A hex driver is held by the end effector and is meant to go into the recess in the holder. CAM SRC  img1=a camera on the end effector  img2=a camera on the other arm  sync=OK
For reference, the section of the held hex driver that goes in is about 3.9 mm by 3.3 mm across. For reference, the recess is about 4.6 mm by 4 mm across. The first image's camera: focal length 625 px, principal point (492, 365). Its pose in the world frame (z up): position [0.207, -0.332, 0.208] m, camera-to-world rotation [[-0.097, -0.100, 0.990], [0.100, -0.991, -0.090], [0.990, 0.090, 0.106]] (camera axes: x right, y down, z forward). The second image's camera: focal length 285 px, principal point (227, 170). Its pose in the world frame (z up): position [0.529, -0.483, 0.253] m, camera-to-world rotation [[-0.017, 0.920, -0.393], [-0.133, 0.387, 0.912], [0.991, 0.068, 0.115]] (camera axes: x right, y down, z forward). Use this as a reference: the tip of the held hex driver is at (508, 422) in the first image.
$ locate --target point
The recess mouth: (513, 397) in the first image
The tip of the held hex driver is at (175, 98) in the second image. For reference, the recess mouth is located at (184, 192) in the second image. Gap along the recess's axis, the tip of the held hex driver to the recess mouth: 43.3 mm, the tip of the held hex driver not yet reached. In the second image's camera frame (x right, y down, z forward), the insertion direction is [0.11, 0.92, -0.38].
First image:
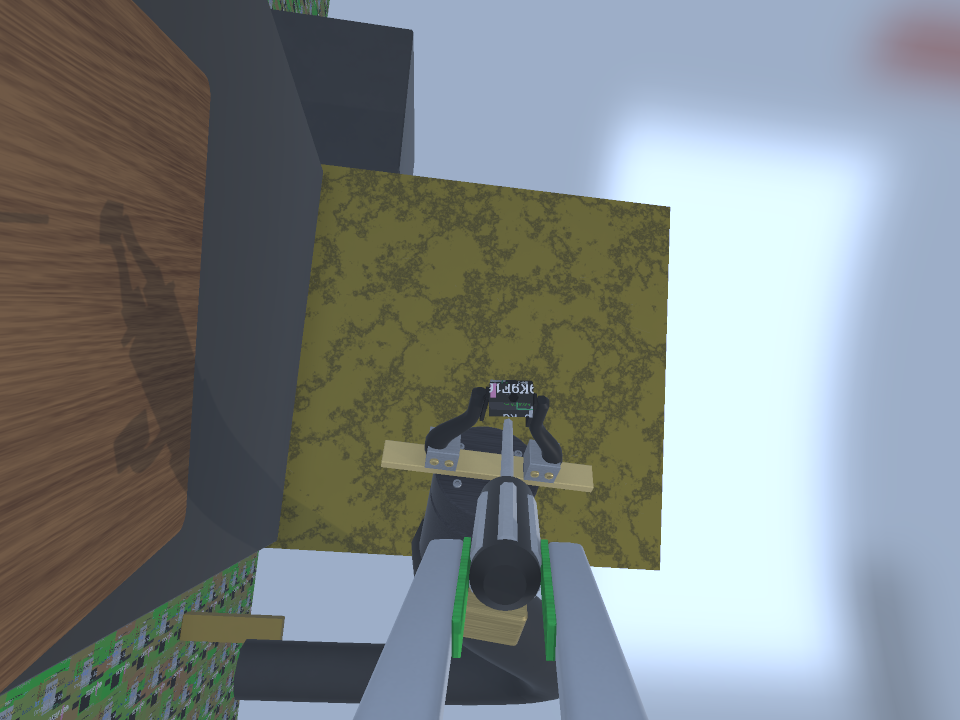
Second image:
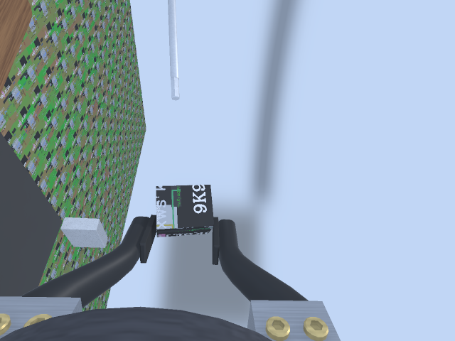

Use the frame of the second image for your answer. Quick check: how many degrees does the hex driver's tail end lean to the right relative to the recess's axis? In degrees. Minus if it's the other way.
0

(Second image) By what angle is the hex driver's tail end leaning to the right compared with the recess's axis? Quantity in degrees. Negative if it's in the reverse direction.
0

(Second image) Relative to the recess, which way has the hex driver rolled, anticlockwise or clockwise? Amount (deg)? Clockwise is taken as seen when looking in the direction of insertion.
Hard to tell from this view: probably between 1° anticlockwise and 29° anticlockwise. I'd look again from closer, or from another side.

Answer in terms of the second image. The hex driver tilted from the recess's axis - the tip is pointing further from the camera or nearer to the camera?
further

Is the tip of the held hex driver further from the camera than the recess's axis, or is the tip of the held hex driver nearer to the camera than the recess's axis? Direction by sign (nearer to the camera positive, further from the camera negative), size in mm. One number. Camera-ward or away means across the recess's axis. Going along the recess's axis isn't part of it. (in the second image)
4.3

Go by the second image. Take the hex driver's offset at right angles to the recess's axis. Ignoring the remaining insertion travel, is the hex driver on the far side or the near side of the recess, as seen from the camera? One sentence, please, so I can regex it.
It is on the near side.

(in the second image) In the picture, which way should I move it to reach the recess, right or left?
right

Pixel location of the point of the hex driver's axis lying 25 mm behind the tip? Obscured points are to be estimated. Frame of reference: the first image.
(507, 440)

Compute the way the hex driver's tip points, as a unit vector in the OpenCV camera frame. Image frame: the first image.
[0.03, -0.16, 0.99]

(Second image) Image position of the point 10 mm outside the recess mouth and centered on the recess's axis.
(183, 170)

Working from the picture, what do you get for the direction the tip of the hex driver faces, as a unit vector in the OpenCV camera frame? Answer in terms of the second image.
[0.09, 0.95, -0.31]

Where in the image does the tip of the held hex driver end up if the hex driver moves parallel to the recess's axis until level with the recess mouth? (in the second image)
(179, 189)

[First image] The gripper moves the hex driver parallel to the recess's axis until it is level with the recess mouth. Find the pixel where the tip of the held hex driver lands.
(508, 406)

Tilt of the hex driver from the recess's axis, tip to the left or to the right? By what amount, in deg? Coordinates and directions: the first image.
0°

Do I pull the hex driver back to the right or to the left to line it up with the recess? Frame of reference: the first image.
right

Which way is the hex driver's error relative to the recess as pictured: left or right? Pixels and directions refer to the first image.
Left
